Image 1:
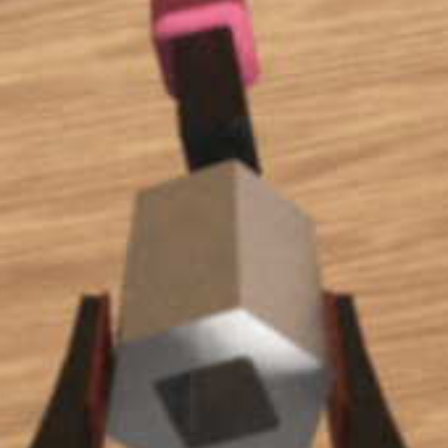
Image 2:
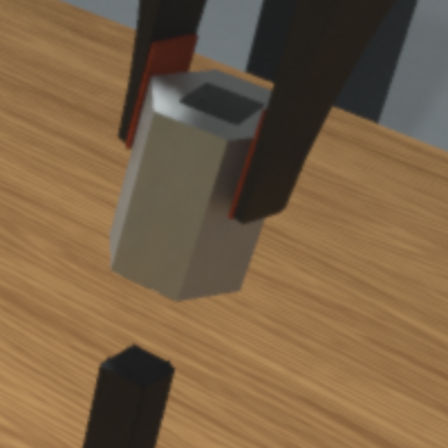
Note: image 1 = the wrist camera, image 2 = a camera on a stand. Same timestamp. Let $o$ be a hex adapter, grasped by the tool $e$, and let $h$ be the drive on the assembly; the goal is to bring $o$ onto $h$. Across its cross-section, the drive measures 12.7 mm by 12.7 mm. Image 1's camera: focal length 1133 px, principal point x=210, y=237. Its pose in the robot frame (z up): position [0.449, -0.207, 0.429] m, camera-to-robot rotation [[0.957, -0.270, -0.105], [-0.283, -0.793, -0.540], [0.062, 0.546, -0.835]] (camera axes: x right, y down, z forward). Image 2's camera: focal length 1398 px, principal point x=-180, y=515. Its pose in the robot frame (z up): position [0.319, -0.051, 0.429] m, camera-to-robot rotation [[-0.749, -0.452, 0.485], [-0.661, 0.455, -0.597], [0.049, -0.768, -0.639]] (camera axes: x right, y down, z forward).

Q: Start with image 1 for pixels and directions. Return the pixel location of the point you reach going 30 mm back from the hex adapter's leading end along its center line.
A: x=217, y=372

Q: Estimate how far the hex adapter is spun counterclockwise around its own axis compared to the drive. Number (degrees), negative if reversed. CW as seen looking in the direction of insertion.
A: 8

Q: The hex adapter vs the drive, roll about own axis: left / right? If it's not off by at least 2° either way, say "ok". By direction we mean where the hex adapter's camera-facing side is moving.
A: Left

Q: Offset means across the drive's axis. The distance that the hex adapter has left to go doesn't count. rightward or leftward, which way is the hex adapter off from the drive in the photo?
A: leftward

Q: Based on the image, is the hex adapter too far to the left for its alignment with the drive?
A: Yes

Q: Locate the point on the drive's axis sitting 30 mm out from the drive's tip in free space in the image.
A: x=235, y=256

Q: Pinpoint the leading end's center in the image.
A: x=216, y=245

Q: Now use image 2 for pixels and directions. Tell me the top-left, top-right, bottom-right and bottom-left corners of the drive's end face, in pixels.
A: x=106, y=357, x=134, y=341, x=172, y=361, x=144, y=377

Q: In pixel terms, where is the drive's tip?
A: x=139, y=359

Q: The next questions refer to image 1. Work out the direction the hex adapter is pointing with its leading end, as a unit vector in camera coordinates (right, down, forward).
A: [0.00, -0.56, 0.83]

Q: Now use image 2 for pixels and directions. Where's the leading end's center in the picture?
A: x=173, y=262

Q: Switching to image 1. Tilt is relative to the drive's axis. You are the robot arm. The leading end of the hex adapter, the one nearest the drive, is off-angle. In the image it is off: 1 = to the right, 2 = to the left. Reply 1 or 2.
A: 1

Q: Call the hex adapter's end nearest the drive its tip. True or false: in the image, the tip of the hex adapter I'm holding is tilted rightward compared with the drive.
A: True

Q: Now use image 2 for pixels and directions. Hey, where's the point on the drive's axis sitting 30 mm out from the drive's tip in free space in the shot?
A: x=166, y=240

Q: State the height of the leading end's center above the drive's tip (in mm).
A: 25.8 mm

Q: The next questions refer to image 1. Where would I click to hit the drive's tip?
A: x=221, y=159

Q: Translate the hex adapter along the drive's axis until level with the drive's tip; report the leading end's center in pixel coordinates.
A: x=206, y=162

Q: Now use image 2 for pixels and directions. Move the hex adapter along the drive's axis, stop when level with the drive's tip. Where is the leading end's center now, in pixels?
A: x=148, y=364
